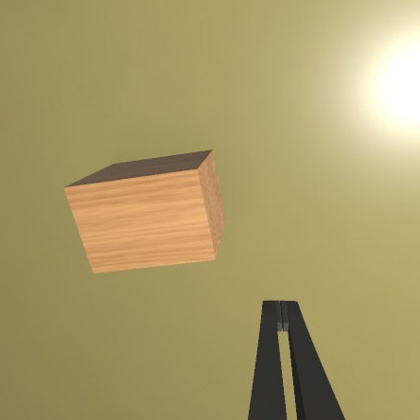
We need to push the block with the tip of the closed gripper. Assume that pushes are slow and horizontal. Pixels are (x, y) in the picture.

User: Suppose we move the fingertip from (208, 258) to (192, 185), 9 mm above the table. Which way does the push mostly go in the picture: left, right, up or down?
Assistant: up

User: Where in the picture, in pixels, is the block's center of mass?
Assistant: (158, 206)

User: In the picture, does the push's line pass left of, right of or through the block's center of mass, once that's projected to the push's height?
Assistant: Right of it

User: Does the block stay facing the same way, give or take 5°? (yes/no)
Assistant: no
